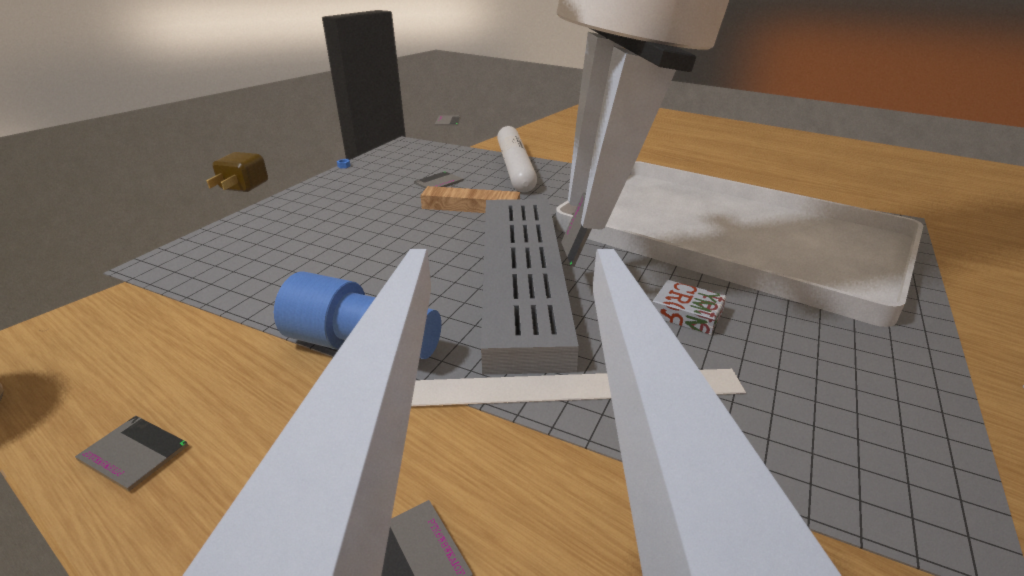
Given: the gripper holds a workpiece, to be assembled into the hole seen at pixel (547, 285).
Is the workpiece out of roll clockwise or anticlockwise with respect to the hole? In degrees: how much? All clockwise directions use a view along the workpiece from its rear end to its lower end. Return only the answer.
7° anticlockwise
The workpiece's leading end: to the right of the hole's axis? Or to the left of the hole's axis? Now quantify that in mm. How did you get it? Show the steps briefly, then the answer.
Lower end at (567, 254), hole at (547, 285)
Gap along the axis ≈ 6.2 mm
Pushed straight in, it lands at (566, 264)
Its miss has a component of 19.0 px to the right
Scale that way ≈ 1.88 px/mm
Offset = 19.0 / 1.88 = 10.1 mm
Answer: 10.1 mm right
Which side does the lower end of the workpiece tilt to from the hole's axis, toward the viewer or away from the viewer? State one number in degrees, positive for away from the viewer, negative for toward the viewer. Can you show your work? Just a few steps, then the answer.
Lower end at (567, 254)
10 mm back along its center line: (574, 238)
If it were straight, that would be at (568, 237)
The difference has a component of 0.0 px away from the viewer
At about 0.85 px/mm, that's 0.0 / 0.85 = 0.0 mm
Its rear end leans asin(0.0 / 10) = 0° that way
Answer: 0
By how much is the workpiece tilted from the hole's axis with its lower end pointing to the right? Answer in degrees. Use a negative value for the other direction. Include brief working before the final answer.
Lower end at (567, 254)
10 mm back along its center line: (574, 238)
If it were straight, that would be at (568, 237)
The difference has a component of 6.1 px to the right
At about 1.88 px/mm, that's 6.1 / 1.88 = 3.2 mm
Its rear end leans asin(3.2 / 10) = 19° that way, so its lower end points to the left
Answer: -19
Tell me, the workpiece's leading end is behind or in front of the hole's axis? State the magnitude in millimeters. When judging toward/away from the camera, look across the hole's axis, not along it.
22.6 mm behind
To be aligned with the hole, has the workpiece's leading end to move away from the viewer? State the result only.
No
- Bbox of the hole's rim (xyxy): [543, 273, 551, 298]
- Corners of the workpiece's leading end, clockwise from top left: (561, 242), (564, 243), (574, 267), (570, 266)
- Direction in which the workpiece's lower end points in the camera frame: [-0.32, 0.79, 0.53]
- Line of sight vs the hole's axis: 58°
